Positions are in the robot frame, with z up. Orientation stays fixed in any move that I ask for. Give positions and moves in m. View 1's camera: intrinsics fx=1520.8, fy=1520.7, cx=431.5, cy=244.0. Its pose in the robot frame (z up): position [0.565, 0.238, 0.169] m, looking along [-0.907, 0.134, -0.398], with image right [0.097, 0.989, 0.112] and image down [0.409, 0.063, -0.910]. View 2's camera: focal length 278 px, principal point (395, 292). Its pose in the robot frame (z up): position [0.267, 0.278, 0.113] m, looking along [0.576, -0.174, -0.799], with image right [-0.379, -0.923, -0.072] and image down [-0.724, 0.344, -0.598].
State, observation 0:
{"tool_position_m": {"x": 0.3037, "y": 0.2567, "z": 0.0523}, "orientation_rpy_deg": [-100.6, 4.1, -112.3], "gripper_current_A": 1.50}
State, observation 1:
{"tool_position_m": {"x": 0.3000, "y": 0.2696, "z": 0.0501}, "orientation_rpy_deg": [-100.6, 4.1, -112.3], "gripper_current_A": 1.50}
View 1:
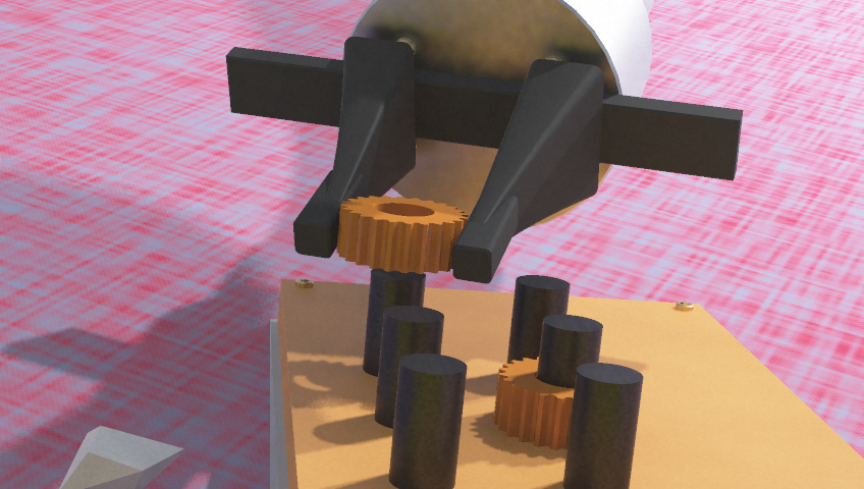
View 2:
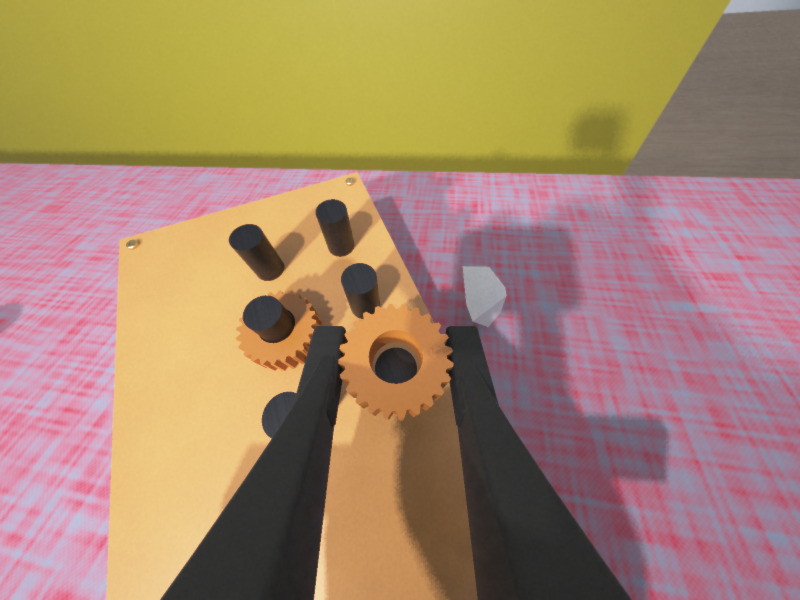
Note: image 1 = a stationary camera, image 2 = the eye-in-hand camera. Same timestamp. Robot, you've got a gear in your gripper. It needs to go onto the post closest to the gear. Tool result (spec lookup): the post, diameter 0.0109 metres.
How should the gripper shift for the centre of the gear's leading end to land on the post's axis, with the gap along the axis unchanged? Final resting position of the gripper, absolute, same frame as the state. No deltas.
{"x": 0.3000, "y": 0.2696, "z": 0.0501}
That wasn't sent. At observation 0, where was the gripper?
{"x": 0.3037, "y": 0.2567, "z": 0.0523}
